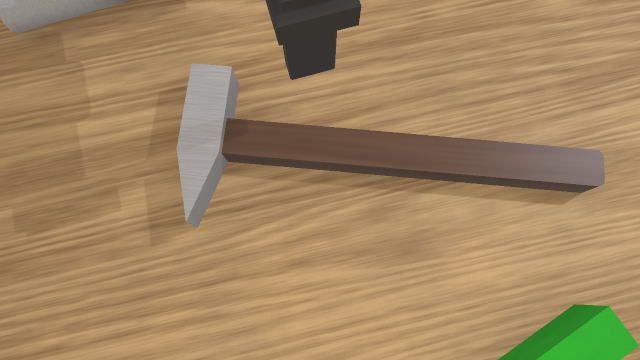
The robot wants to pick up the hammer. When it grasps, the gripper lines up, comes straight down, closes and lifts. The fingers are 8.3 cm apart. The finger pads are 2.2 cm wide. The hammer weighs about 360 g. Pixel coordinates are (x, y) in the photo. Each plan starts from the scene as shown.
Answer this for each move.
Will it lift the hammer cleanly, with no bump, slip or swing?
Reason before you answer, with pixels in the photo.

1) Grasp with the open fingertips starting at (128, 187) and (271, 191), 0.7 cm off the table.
Way in: clear.
The fingers overlap it by 1.6 cm from their tips.
Width at the pads: 1.8 cm
Once gripped, the pads press on it about 15° from head-on.
Weight: about 360 g
Center of mass: (234, 135), 3.7 cm horizontally from the middle of where it's gripped
The pads can hold that.
Answer: Yes

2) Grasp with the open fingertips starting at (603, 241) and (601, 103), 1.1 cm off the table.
Way in: clear.
The fingers overlap it by 0.7 cm from their tips.
Width at the pads: 2.0 cm
Once gripped, the pads press on it head-on.
Weight: about 360 g
Center of mass: (234, 135), 20.7 cm horizontally from the middle of where it's gripped
That's more twist than the pads can resist.
Answer: No

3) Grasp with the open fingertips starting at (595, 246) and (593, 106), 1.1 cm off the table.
Way in: clear.
The fingers overlap it by 0.7 cm from their tips.
Width at the pads: 2.1 cm
Once gripped, the pads press on it head-on.
Weight: about 360 g
Center of mass: (234, 135), 20.5 cm horizontally from the middle of where it's gripped
That's more twist than the pads can resist.
Answer: No
